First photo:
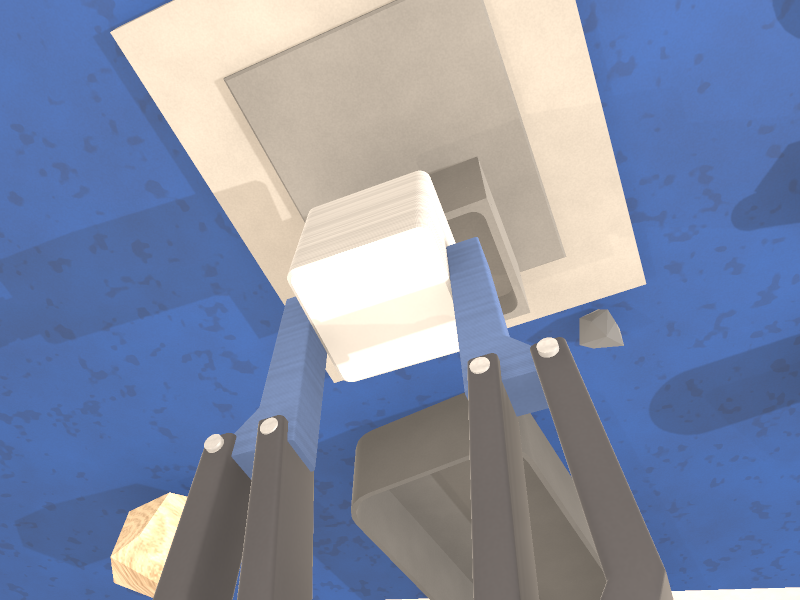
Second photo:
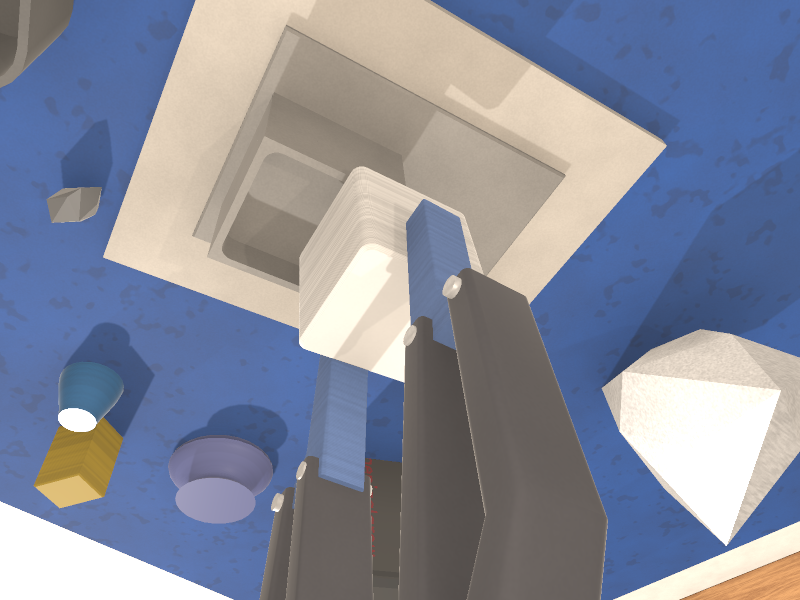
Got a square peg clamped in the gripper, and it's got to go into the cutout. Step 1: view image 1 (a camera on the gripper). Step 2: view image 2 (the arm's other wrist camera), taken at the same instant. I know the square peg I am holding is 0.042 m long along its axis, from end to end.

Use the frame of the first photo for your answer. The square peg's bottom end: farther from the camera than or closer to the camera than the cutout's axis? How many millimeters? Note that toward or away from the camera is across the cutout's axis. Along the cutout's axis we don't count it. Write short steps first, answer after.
The first photo: leading end at (388, 243), cutout at (441, 281)
The second photo: leading end at (381, 237), cutout at (305, 230)
Let g be the gap along the axis, d the offset away from the first photo's camera, and s the offset to the right in the first photo
s ≈ -17.5 mm
In the first photo it looks -14.1 mm out along the axis: 0.56 g + 0.83 d + 0.06 s = -14.1
In the second photo it looks -0.3 mm out along the axis: 0.55 g - 0.55 d + 0.63 s = -0.3
Solving: g = 2.3 mm, d = -17.2 mm
Final answer: closer, 17.2 mm
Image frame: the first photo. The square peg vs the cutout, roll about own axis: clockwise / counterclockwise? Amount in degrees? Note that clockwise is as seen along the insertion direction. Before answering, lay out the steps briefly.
Across its leading end, its midline runs from (334, 261) to (444, 224)
Matched to the cutout, that would run from (335, 262) to (444, 223)
So it's rolled about 1° clockwise
Final answer: clockwise, 1 deg
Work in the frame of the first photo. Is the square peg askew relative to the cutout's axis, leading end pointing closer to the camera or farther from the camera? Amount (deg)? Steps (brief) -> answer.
If it were straight, the square peg would be seen about 30° from end-on
It's seen about 28° from end-on
Its rear end leans 30 - 28 = 2° closer to the camera, so its leading end points farther from the camera
Final answer: farther, 2 deg
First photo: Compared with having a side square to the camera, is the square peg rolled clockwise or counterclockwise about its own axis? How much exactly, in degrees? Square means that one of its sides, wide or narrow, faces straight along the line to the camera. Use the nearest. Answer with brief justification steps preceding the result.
Across its leading end, its midline runs from (334, 261) to (444, 224)
Square to the camera, that would run from (329, 237) to (447, 248)
So it's rolled about 26° counterclockwise
Final answer: counterclockwise, 26 deg
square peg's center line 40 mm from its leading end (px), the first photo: (382, 309)
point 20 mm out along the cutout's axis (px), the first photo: (444, 316)
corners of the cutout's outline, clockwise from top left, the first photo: (358, 252), (481, 207), (520, 309), (407, 345)
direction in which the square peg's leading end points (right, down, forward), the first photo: [0.03, -0.54, 0.84]
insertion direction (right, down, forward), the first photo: [0.01, -0.58, 0.82]
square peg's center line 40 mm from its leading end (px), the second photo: (394, 319)
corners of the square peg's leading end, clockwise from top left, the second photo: (358, 165), (463, 215), (401, 298), (300, 258)
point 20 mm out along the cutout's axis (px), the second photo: (302, 267)
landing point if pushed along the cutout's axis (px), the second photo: (381, 233)
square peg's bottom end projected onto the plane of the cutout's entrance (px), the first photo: (389, 239)
